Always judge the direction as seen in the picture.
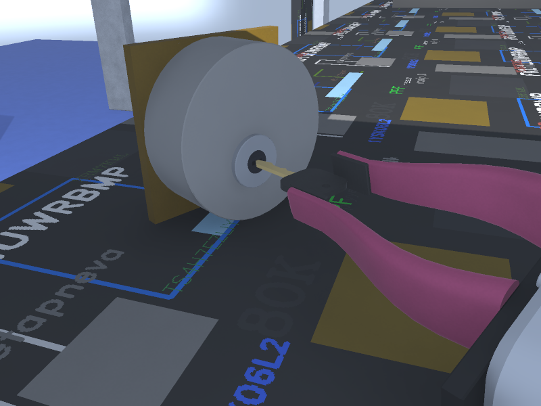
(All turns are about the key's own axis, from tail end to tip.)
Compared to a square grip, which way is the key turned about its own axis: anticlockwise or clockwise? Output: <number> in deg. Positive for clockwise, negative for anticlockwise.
14.7
